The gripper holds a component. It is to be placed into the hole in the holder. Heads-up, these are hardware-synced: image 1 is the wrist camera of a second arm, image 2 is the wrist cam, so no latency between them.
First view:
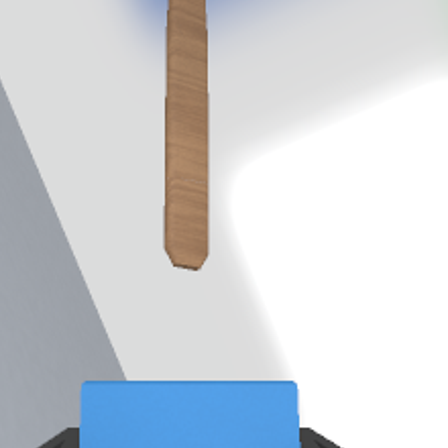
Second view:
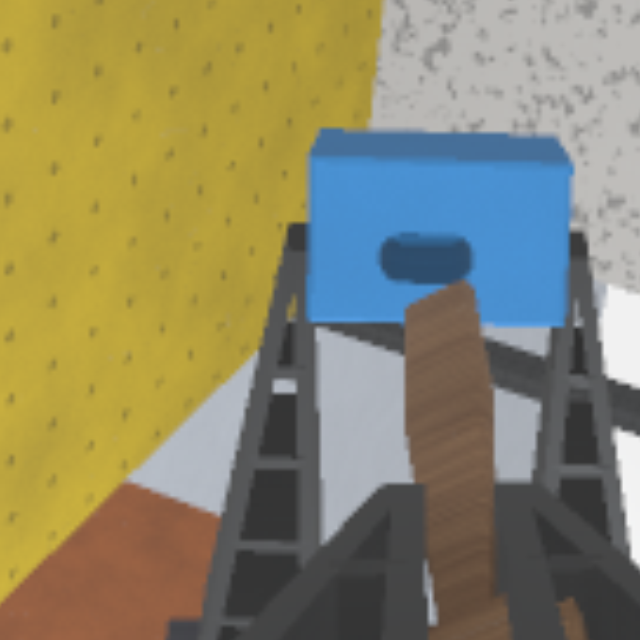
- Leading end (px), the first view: (186, 267)
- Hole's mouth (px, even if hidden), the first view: (179, 390)
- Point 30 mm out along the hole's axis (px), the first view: (179, 263)
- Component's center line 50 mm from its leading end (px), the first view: (187, 76)
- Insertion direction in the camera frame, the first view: [0.00, 0.98, -0.22]
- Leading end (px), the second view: (439, 297)
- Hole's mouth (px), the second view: (426, 258)
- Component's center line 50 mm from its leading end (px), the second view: (447, 386)
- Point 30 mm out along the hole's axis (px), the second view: (427, 298)
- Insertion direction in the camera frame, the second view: [-0.02, -0.26, 0.97]
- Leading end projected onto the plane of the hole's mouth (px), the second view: (436, 259)
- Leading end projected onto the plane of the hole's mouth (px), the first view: (187, 390)

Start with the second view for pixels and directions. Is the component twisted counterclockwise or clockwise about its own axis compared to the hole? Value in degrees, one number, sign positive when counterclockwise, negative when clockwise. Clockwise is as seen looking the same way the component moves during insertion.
27

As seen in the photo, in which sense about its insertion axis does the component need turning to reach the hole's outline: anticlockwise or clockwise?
clockwise

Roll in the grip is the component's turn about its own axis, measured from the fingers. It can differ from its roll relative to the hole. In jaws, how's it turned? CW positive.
-24°

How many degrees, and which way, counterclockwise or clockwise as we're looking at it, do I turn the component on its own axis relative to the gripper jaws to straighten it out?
24 degrees clockwise

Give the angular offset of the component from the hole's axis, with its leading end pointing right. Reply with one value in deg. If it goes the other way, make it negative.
0

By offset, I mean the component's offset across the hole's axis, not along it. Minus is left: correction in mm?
-2 mm

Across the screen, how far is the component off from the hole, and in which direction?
2 mm to the right
